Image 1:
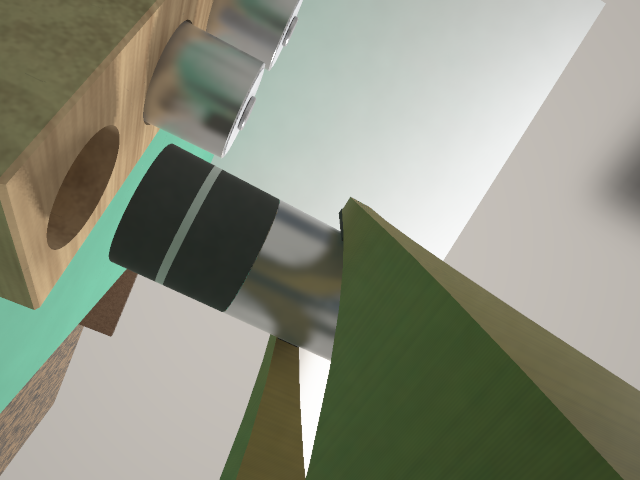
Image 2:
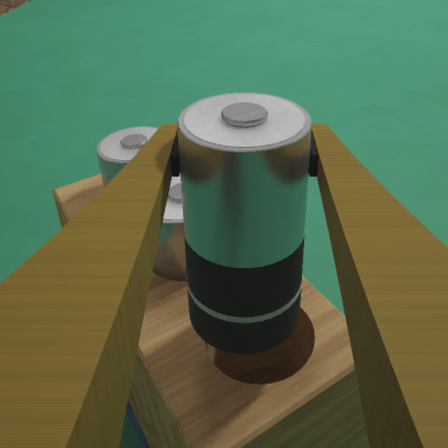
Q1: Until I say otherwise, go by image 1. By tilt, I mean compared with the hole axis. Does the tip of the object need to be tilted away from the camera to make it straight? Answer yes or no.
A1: yes
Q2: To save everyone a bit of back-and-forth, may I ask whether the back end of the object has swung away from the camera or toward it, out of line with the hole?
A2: Away
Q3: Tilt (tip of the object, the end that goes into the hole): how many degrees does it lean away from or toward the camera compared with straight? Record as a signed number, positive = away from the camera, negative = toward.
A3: -2°
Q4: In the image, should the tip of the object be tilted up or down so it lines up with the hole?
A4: down
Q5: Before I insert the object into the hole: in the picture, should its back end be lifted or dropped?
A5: Lifted
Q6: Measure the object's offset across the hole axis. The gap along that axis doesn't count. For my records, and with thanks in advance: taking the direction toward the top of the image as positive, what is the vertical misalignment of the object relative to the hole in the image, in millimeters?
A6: +2 mm
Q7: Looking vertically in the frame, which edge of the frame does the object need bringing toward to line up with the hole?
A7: The bottom edge
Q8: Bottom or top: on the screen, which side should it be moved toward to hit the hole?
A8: bottom
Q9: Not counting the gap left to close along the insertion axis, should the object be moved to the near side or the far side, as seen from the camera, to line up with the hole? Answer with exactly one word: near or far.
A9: far
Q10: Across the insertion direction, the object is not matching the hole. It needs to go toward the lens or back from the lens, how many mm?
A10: Back from the lens, 3 mm.
